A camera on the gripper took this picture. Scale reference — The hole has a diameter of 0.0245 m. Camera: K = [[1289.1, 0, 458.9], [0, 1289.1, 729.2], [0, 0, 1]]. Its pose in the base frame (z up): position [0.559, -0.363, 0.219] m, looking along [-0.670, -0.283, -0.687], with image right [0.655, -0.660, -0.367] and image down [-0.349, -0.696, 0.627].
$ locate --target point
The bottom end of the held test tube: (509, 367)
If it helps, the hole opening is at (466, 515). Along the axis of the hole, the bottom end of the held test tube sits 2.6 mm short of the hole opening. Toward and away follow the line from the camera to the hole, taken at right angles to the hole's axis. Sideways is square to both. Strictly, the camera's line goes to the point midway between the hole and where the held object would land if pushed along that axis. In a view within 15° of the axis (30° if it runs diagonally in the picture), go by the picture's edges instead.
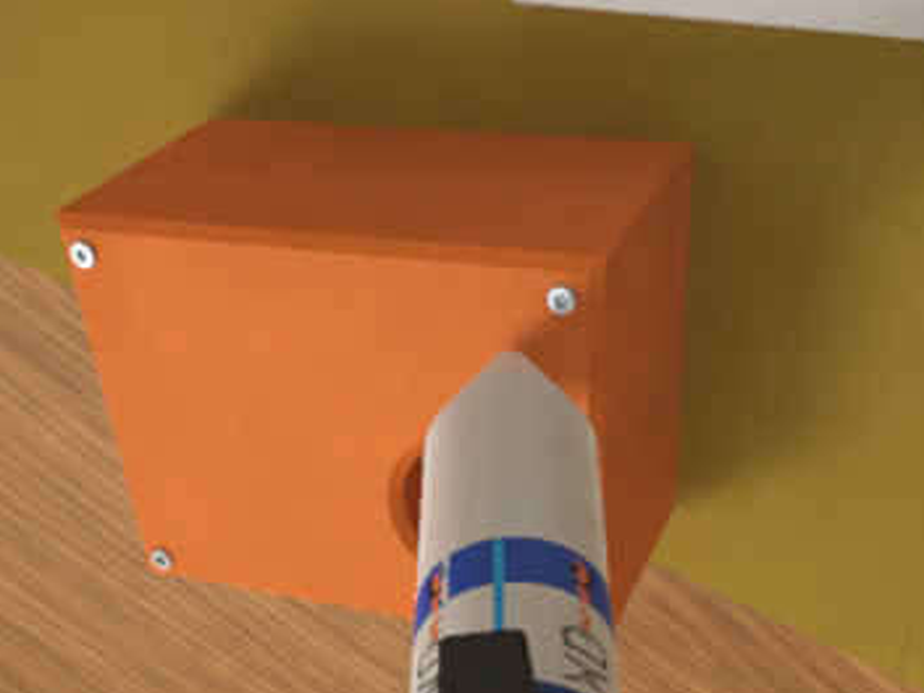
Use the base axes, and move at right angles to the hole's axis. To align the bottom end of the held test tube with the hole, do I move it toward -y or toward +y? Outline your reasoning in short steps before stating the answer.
Move to the right ≈ 8.2 mm, along [0.24, -0.97, 0.00]
Move away from the viewer ≈ 28.6 mm, along [-0.97, -0.24, 0.00]
y: 8.2 × -0.97 + 28.6 × -0.24 = -14.8 mm
Answer: -y
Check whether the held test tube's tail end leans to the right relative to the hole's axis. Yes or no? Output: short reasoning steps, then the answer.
Leading end at (509, 367)
50 mm back along its center line: (513, 601)
If it were straight, that would be at (366, 550)
The difference has a component of 148.3 px to the right
At about 8.38 px/mm, that's 148.3 / 8.38 = 17.7 mm
Its tail end leans asin(17.7 / 50) = 21° that way, so its leading end points to the left
Answer: yes
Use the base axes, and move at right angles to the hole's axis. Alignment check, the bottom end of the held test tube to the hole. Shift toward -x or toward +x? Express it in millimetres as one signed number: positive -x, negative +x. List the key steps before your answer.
Move to the right ≈ 8.2 mm, along [0.24, -0.97, 0.00]
Move away from the viewer ≈ 28.6 mm, along [-0.97, -0.24, 0.00]
x: 8.2 × 0.24 + 28.6 × -0.97 = -25.8 mm
Answer: 25.8
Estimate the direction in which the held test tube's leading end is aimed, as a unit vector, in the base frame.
[-0.17, 0.32, -0.93]
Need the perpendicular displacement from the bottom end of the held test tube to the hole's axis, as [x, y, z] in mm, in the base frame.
[-25.8, -14.8, 0.0]
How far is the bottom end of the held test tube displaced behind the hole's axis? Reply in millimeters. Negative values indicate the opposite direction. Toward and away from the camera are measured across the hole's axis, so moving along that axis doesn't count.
-28.6
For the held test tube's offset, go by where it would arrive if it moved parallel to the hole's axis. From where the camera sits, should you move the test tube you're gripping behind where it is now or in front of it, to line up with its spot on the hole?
Behind
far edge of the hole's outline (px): (431, 560)
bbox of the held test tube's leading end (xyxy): [489, 350, 529, 385]
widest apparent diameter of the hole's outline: 150 px
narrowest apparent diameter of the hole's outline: 117 px
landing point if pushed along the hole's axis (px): (515, 360)
